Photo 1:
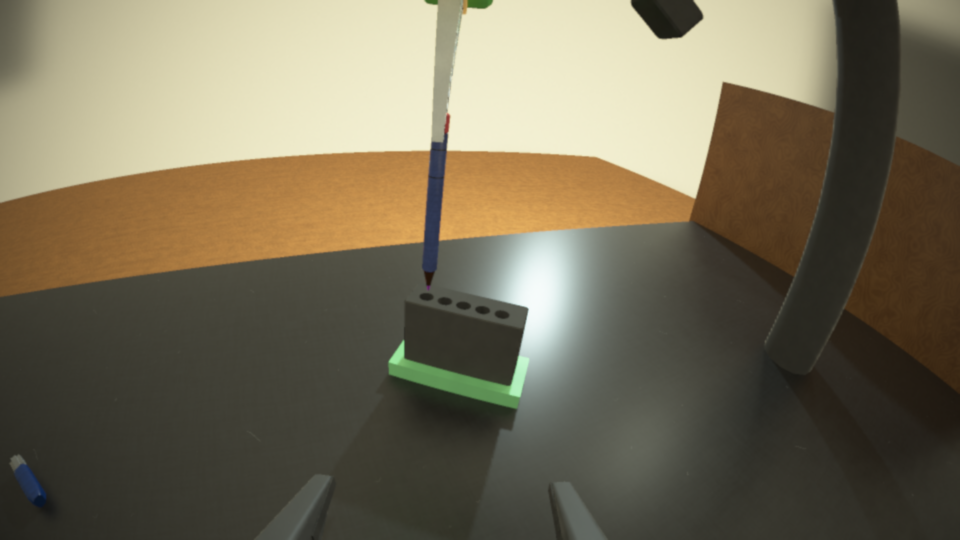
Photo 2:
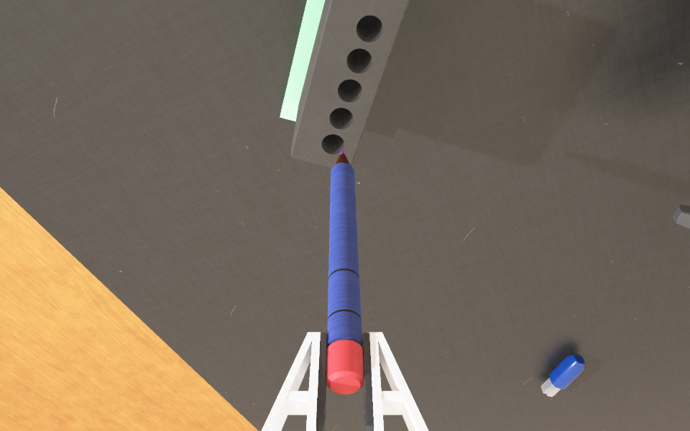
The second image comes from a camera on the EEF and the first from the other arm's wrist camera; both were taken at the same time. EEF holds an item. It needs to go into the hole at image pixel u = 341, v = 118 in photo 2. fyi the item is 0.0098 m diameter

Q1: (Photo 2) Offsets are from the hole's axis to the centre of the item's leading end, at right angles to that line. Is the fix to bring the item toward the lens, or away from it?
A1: Toward the lens, 12 mm.
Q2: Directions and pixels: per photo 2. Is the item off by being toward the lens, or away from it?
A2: Away from the lens, 12 mm.
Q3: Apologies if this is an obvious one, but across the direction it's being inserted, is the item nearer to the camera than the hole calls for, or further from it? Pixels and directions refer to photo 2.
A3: further
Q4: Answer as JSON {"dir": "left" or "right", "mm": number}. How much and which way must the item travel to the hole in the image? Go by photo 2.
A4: {"dir": "left", "mm": 1}
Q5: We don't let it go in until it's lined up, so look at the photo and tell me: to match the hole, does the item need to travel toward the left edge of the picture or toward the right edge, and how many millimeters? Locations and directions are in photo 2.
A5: Toward the left edge, 1 mm
